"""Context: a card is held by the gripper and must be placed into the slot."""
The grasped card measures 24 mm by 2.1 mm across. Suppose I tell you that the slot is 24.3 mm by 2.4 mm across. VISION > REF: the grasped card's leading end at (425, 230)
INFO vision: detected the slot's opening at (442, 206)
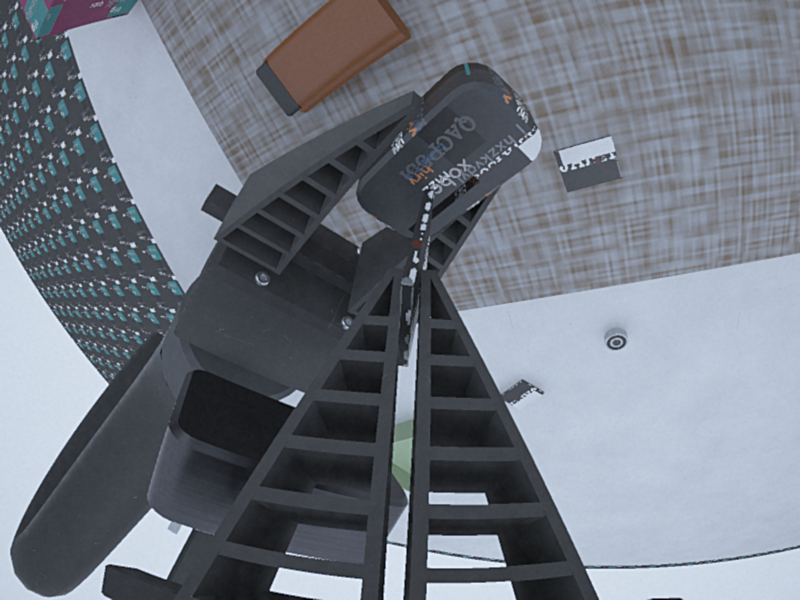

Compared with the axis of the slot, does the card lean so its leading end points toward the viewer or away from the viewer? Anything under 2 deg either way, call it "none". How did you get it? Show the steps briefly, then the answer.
Leading end at (425, 230)
30 mm back along its center line: (406, 322)
If it were straight, that would be at (423, 333)
The difference has a component of 8.8 px toward the viewer
At about 2.98 px/mm, that's 8.8 / 2.98 = 3.0 mm
Its back end leans asin(3.0 / 30) = 6° that way, so its leading end points away from the viewer
Final answer: Away

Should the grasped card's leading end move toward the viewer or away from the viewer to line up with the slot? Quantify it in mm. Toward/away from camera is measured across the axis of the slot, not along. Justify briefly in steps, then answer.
Leading end at (425, 230), slot at (442, 206)
Gap along the axis ≈ 8.6 mm
Pushed straight in, it lands at (426, 209)
Its miss has a component of 3.1 px away from the viewer
Scale that way ≈ 3.03 px/mm
Offset = 3.1 / 3.03 = 1.0 mm
Final answer: 1.0 mm toward

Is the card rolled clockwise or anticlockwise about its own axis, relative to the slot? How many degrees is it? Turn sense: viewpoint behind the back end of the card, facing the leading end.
40 deg anticlockwise

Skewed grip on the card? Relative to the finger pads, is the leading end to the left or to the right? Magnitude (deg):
6 deg right

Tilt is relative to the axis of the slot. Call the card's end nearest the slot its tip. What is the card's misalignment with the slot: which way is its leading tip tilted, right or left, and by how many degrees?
Right, 6 degrees

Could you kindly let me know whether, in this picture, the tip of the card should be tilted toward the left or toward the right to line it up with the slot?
The tip should be tilted toward the left.
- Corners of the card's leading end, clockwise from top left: (424, 187), (434, 188), (426, 268), (418, 266)
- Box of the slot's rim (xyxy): [407, 175, 480, 233]
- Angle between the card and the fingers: 8 deg
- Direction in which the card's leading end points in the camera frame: [0.16, -0.71, 0.68]
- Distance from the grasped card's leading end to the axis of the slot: 4.2 mm
